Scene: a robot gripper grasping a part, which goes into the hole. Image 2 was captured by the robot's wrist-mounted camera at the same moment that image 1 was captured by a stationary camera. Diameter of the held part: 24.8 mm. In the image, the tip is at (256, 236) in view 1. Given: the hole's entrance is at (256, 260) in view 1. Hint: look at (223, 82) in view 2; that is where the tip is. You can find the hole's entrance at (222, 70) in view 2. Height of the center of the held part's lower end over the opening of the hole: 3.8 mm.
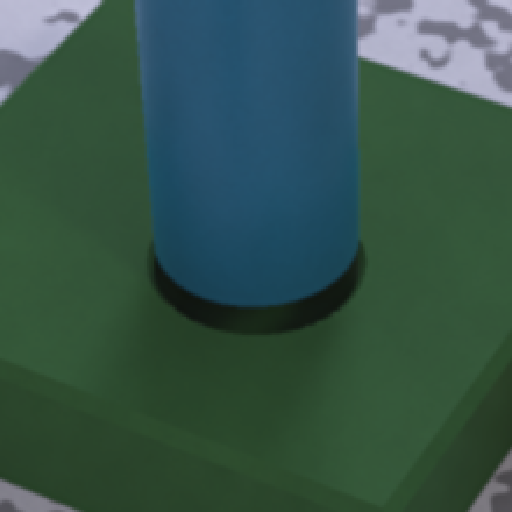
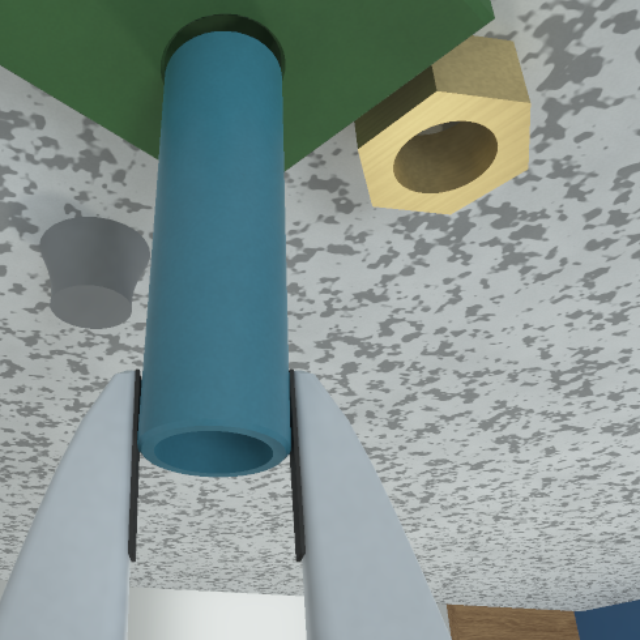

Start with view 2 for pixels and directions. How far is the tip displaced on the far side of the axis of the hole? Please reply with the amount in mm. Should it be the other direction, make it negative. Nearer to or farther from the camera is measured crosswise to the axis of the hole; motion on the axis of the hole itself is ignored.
0.0

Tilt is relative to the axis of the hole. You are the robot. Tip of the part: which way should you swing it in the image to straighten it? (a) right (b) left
b

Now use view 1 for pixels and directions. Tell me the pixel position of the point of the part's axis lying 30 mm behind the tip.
(247, 32)

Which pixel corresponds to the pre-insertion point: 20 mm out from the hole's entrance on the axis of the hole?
(256, 129)

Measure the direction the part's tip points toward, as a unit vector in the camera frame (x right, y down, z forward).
[0.03, 0.66, 0.75]

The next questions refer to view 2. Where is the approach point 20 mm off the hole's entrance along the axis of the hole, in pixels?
(224, 140)

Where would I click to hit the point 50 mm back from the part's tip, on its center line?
(217, 279)

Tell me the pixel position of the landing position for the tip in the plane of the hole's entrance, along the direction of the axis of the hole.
(222, 70)

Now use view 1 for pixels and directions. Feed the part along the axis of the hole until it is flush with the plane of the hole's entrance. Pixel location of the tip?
(256, 260)
